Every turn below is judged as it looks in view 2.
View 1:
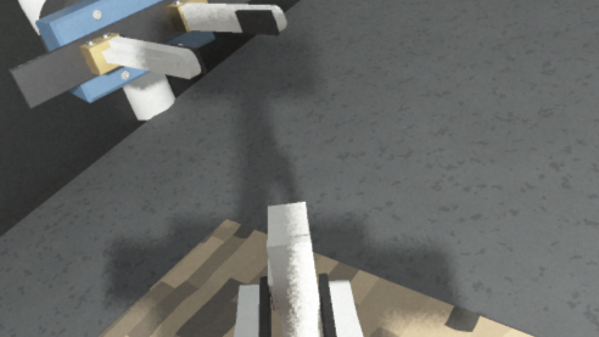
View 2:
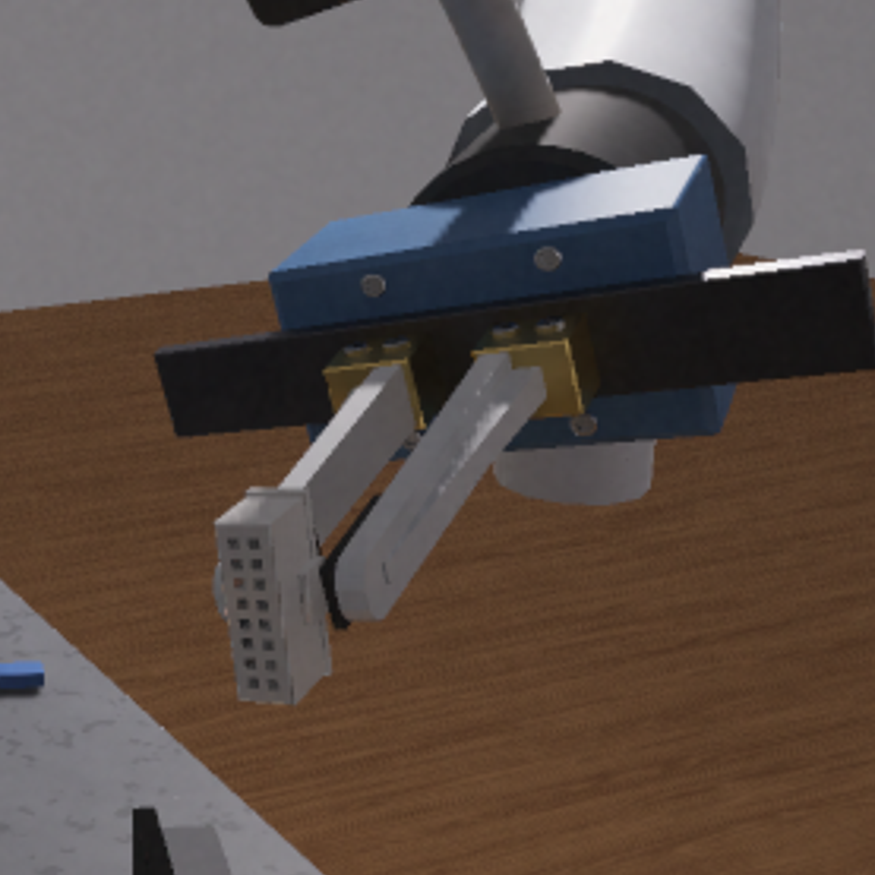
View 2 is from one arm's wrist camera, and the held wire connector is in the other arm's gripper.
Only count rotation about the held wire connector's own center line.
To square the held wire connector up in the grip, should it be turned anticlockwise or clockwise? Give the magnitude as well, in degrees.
Anticlockwise, 4°

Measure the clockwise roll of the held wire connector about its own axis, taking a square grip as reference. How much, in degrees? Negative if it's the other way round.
4
